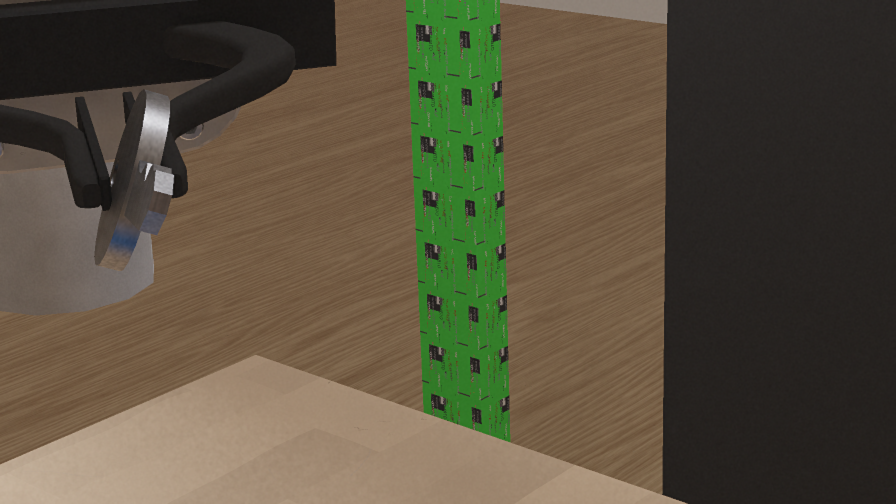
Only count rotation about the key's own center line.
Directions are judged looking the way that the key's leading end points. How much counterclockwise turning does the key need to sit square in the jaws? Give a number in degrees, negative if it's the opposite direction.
-22
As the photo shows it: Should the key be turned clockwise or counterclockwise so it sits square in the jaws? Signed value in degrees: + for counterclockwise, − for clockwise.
22
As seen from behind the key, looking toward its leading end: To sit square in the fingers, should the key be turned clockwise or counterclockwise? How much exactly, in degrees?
22 degrees clockwise
